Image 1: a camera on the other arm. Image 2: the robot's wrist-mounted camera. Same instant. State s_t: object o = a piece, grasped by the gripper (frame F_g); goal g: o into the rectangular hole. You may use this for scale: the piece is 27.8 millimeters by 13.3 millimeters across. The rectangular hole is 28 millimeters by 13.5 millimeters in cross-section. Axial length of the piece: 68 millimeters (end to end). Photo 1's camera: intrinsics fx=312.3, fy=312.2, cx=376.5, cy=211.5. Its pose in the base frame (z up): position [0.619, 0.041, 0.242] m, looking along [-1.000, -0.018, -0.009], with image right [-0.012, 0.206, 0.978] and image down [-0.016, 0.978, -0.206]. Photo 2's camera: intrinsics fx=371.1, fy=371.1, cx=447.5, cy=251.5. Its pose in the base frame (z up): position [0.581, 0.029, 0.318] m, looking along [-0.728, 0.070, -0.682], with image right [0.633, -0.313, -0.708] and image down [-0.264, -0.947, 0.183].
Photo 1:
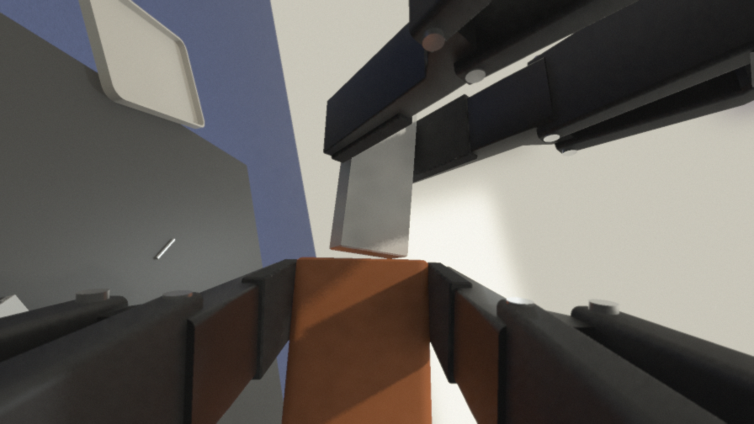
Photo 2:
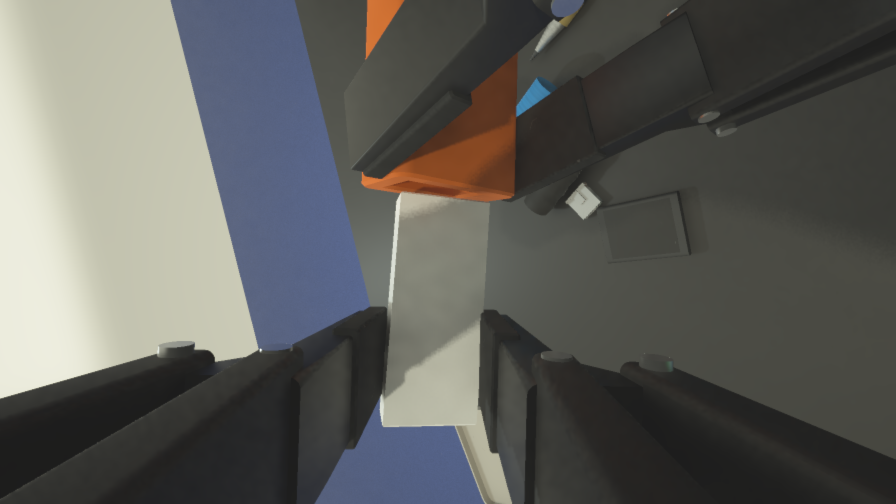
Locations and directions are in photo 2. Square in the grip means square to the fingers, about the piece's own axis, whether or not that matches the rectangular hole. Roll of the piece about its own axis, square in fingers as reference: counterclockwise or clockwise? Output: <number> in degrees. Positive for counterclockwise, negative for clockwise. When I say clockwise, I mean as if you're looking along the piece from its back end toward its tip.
-13
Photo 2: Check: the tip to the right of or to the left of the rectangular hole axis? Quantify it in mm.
3 mm right
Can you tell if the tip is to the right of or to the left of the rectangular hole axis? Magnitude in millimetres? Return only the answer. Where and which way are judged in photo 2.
3 mm right
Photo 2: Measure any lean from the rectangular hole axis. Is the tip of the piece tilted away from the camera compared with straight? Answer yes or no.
yes
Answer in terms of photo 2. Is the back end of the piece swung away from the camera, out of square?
No
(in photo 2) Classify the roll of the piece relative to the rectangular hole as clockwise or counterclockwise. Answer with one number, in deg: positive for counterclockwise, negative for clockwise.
+26
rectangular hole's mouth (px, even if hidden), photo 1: [371, 262]
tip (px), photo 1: [368, 253]
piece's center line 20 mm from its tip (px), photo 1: [373, 204]
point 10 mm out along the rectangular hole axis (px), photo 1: [372, 237]
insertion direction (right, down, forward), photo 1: [-0.02, 0.96, -0.28]
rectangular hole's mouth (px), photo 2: [433, 191]
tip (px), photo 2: [442, 200]
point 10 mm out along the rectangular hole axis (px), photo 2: [433, 221]
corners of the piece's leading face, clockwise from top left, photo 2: [402, 191], [487, 201], [475, 208], [398, 199]
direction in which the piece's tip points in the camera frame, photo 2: [0.07, -0.99, 0.08]
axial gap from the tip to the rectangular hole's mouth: 3 mm
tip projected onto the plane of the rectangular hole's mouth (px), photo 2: [442, 190]
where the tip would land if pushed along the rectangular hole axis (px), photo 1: [368, 261]
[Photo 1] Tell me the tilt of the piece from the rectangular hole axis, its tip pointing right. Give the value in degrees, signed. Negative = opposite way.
-4
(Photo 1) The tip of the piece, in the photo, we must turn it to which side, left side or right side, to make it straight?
right
